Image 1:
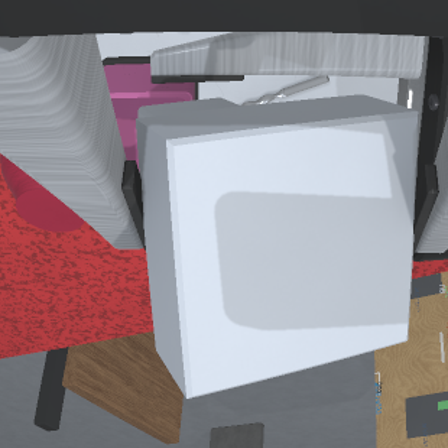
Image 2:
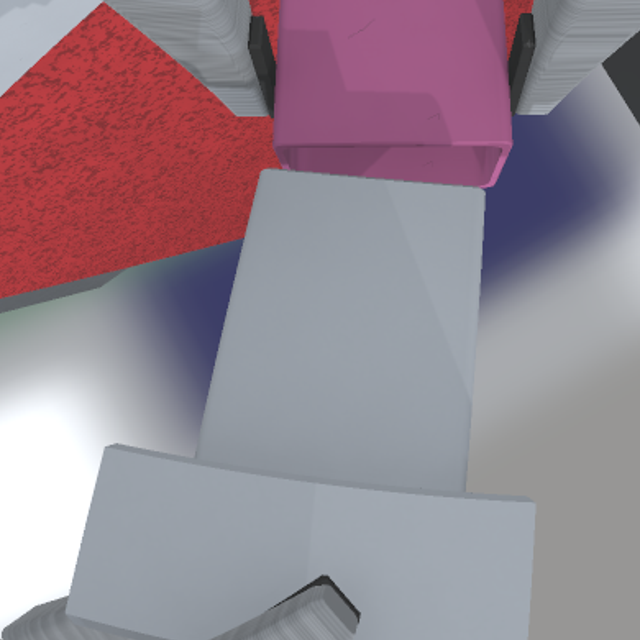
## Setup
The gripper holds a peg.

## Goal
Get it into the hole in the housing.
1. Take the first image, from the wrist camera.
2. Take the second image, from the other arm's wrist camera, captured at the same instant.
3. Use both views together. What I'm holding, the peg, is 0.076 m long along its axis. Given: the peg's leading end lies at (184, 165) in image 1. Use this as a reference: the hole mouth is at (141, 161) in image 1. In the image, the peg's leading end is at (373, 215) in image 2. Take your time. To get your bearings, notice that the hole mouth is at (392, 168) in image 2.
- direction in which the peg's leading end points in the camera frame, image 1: [-0.42, -0.31, 0.86]
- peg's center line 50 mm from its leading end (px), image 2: (332, 500)
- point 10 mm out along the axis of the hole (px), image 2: (393, 219)
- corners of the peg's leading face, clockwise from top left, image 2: (267, 167), (479, 186), (469, 256), (283, 239)
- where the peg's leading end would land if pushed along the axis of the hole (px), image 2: (373, 148)
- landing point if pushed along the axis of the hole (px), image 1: (185, 150)
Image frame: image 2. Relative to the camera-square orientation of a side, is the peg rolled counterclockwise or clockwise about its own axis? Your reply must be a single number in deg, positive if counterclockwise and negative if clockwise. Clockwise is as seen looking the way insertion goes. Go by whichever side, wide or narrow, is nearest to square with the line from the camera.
6
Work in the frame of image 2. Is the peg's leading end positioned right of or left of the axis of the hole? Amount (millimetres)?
left, 3.5 mm
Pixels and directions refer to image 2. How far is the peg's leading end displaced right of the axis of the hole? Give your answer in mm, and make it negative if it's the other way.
-3.5
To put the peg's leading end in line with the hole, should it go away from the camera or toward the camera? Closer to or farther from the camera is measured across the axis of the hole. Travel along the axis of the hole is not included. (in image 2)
away
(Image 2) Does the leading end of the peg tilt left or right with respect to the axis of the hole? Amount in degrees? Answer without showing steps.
right, 7 degrees
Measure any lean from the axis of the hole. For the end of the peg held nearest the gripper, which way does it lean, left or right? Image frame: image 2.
left
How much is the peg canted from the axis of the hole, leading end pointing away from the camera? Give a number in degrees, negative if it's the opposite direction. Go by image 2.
19
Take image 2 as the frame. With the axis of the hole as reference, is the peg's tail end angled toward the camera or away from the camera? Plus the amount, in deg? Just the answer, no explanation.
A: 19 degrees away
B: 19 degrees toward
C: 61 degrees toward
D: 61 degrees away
B
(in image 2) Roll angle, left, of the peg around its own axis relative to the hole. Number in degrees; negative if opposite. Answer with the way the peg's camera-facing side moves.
1
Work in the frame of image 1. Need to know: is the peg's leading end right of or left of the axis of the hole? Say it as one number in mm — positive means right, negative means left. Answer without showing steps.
12.6
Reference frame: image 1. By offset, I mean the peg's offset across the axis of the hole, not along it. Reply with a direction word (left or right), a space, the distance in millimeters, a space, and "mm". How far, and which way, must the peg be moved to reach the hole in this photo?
left 12.6 mm
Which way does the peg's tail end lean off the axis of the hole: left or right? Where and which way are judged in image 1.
right
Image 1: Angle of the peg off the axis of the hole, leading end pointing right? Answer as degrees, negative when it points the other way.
-18
